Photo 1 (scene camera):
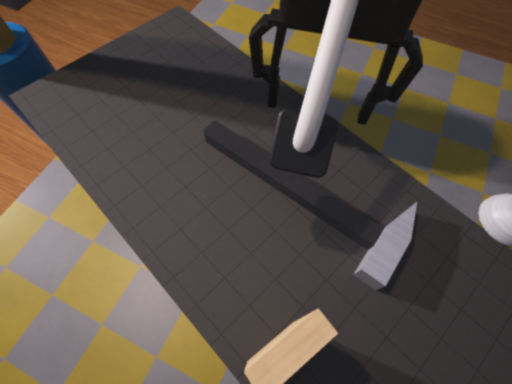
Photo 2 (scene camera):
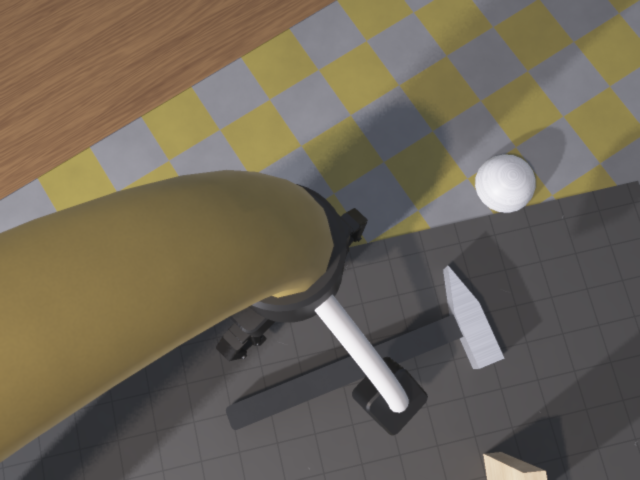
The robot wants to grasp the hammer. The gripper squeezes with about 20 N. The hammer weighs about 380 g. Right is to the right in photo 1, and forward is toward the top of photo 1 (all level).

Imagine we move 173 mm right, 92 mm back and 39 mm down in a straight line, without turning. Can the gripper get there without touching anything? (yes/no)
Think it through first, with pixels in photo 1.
Path of the gripper's tip: (316, 111) to (479, 204)
Height above the table: 41 mm to 2 mm
After 154 mm, a finger hits the dome at (493, 197).
Answer: no
